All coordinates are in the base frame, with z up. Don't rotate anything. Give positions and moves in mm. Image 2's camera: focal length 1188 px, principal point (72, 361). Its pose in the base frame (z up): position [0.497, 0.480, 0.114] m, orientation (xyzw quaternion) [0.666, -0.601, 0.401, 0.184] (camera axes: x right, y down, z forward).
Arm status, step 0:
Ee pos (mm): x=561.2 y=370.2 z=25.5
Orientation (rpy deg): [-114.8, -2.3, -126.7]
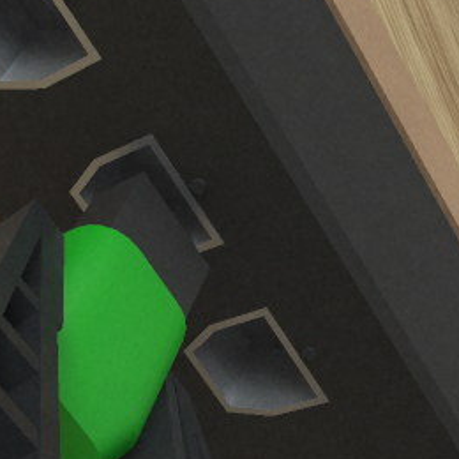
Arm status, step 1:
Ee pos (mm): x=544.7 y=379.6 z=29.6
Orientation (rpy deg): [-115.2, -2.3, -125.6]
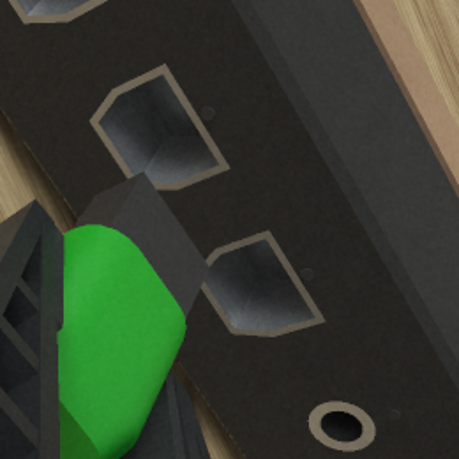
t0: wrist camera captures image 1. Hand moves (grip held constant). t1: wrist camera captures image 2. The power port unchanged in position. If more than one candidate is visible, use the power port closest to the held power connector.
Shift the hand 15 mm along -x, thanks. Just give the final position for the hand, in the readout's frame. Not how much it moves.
x=529.7 y=379.6 z=29.6
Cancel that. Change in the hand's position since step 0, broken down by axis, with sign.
x=-16.5 y=9.4 z=4.1
